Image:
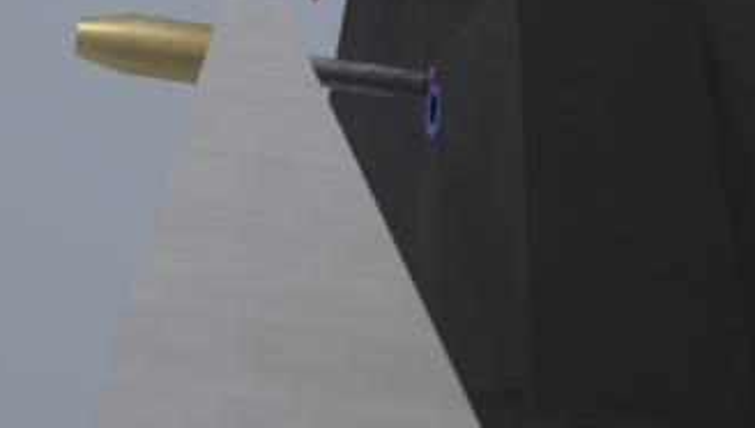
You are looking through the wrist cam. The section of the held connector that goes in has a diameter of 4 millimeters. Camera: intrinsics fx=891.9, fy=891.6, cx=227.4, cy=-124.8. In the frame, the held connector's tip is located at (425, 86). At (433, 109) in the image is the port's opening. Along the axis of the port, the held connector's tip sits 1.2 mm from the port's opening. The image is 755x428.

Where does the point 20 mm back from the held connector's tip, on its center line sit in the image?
(281, 65)
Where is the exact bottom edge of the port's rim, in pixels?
(431, 125)
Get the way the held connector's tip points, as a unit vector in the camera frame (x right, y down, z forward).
[0.99, 0.14, 0.00]
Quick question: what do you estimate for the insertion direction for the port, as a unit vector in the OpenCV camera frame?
[0.99, 0.14, 0.00]
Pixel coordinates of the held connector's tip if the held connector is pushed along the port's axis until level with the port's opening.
(434, 88)
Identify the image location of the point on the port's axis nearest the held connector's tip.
(424, 108)
